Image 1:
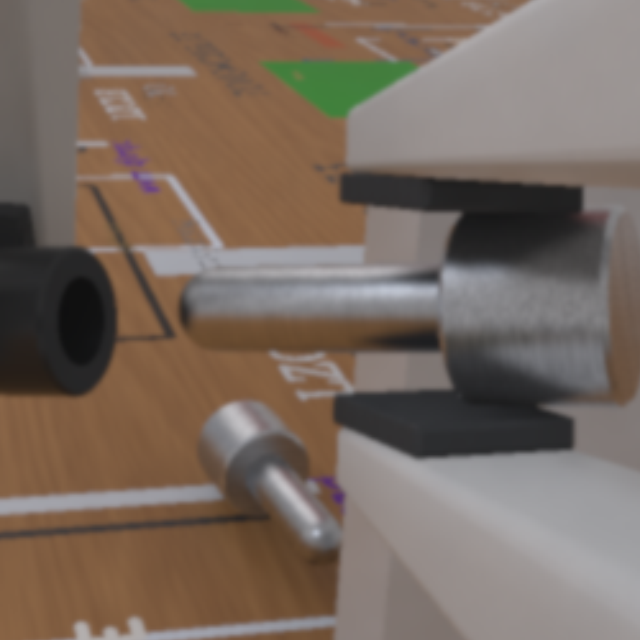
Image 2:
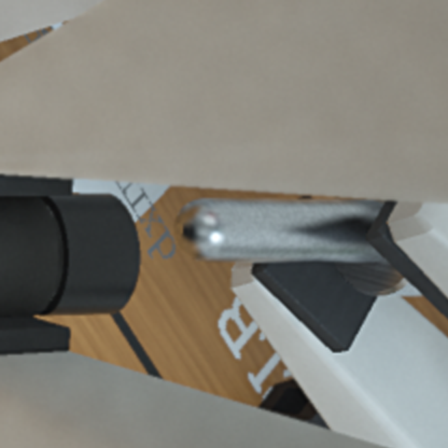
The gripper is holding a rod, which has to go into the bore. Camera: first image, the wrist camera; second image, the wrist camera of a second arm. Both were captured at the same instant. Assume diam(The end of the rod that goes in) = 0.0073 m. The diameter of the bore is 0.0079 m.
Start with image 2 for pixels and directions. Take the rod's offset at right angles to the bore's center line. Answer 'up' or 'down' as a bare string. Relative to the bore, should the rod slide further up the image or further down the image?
down

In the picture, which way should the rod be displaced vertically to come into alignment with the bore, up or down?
Down

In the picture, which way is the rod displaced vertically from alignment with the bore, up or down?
Up
